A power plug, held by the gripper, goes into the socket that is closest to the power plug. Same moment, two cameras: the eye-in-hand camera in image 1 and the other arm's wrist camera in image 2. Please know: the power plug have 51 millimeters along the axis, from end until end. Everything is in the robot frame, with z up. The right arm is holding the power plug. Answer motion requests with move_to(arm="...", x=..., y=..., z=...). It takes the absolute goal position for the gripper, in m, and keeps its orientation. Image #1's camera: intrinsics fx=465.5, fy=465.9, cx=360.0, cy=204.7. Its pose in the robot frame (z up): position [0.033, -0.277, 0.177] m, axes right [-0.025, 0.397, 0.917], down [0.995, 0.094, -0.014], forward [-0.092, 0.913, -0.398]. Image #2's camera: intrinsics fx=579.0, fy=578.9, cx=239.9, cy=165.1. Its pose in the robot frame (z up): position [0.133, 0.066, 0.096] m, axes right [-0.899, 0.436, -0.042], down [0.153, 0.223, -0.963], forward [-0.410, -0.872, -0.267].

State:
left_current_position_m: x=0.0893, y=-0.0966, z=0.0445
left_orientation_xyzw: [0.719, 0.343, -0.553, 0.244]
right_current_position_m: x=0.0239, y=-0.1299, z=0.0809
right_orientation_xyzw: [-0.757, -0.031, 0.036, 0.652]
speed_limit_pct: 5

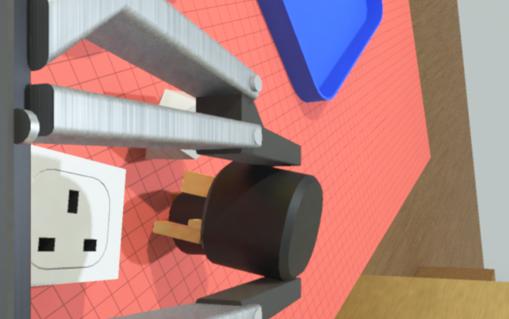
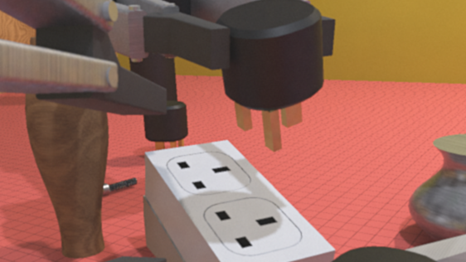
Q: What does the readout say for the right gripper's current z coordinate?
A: 0.0809 m

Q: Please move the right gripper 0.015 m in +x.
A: move_to(arm="right", x=0.0389, y=-0.1299, z=0.0809)

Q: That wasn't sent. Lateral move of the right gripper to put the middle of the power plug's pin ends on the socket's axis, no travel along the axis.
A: move_to(arm="right", x=0.0323, y=-0.1297, z=0.0808)
